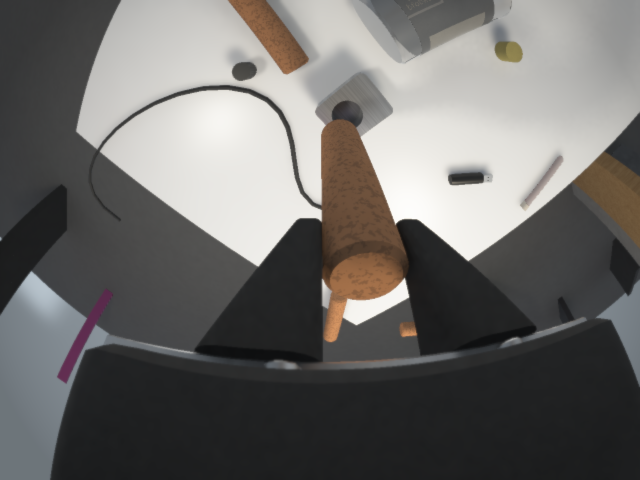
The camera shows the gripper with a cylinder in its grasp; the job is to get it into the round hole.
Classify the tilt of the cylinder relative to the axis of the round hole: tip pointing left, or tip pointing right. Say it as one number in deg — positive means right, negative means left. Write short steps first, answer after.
Tip at (339, 136)
50 mm back along its center line: (347, 170)
If it were straight, that would be at (341, 166)
The difference has a component of 6.3 px right
At about 2.23 px/mm, that's 6.3 / 2.23 = 2.8 mm
Its back end leans asin(2.8 / 50) = 3° that way, so its tip points left
Answer: -3
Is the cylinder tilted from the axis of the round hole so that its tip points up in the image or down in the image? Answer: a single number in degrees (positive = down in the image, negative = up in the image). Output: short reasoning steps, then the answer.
Tip at (339, 136)
50 mm back along its center line: (347, 170)
If it were straight, that would be at (341, 166)
The difference has a component of 4.3 px down in the image
At about 2.03 px/mm, that's 4.3 / 2.03 = 2.1 mm
Its back end leans asin(2.1 / 50) = 2° that way, so its tip points up in the image
Answer: -2
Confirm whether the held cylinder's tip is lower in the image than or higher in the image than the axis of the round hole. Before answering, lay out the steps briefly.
Tip at (339, 136), round hole at (347, 115)
Gap along the axis ≈ 39.5 mm
Pushed straight in, it lands at (339, 122)
Its miss has a component of 7.4 px down in the image
Scale that way ≈ 1.25 px/mm
Offset = 7.4 / 1.25 = 5.9 mm
Answer: lower
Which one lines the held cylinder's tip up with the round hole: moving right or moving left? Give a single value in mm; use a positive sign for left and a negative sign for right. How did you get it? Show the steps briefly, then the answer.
Tip at (339, 136), round hole at (347, 115)
Gap along the axis ≈ 39.5 mm
Pushed straight in, it lands at (339, 122)
Its miss has a component of 8.1 px left
Scale that way ≈ 1.32 px/mm
Offset = 8.1 / 1.32 = 6.1 mm
Answer: -6.1
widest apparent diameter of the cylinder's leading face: 31 px
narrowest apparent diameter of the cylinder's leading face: 29 px
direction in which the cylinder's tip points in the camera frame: [0.00, -0.66, 0.75]
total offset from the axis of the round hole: 8.5 mm
